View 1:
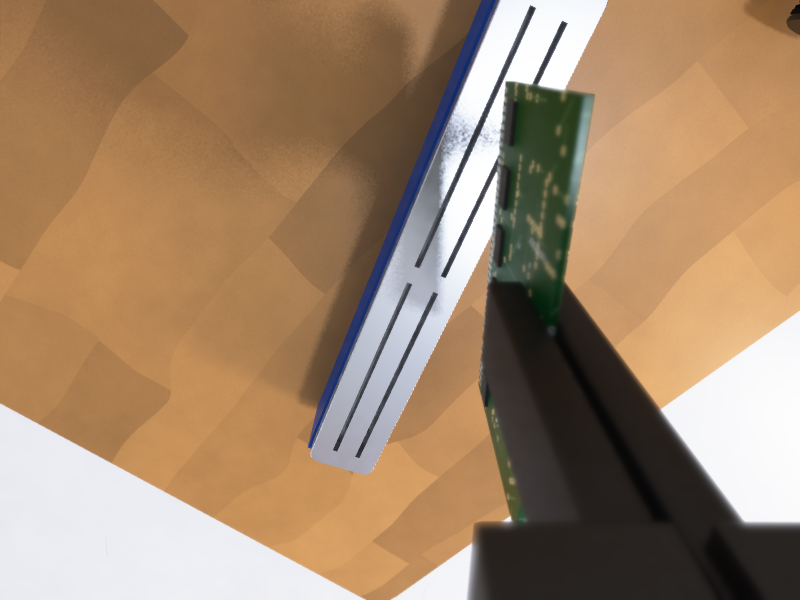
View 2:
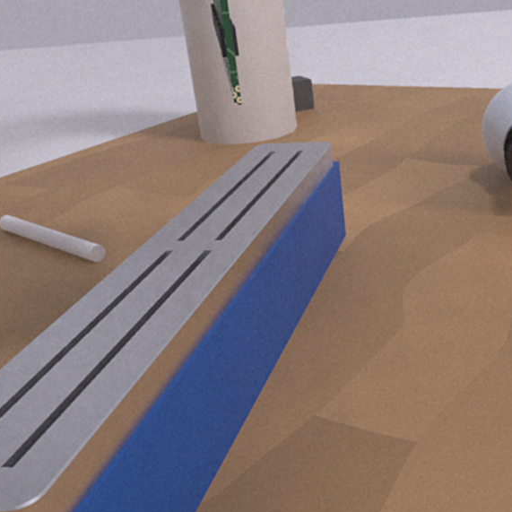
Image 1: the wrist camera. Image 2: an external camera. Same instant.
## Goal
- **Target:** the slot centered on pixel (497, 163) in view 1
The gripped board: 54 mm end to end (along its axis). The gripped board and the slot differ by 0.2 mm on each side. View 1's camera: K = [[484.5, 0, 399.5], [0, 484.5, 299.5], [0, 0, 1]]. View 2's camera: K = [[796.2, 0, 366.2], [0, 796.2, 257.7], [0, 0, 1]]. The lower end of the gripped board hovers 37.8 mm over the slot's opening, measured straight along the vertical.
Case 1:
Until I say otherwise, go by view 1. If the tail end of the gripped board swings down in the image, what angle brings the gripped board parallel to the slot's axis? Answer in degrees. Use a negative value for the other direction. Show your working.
Leading end at (492,254)
10 mm back along its center line: (499,268)
If it were straight, that would be at (499,268)
The difference has a component of 0.0 px up in the image
At about 3.66 px/mm, that's 0.0 / 3.66 = 0.0 mm
Its tail end leans asin(0.0 / 10) = 0° that way
Answer: 0
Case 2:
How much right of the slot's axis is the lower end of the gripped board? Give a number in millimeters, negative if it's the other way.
-6.5
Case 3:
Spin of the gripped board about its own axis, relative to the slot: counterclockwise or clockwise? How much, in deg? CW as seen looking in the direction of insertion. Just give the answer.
counterclockwise, 22°
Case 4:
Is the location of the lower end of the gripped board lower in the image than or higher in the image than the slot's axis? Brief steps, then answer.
Leading end at (492,254), slot at (497,163)
Gap along the axis ≈ 37.8 mm
Pushed straight in, it lands at (473,214)
Its miss has a component of 51.2 px down in the image
Scale that way ≈ 2.99 px/mm
Offset = 51.2 / 2.99 = 17.1 mm
Answer: lower
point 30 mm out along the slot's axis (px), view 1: (517,184)
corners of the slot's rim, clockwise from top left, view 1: (559,26), (565,29), (447,274), (442,272)
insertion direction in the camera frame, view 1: [0.00, -0.44, 0.90]
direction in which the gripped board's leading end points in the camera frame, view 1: [0.00, -0.44, 0.90]
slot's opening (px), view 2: (266,188)
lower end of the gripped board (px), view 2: (229,75)
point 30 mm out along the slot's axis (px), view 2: (253,90)
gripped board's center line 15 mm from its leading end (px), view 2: (221,17)
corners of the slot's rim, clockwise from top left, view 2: (297,151), (302,151), (223,237), (216,237)
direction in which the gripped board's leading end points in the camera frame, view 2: [0.08, 0.92, 0.38]
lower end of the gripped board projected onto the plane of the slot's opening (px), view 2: (248,208)
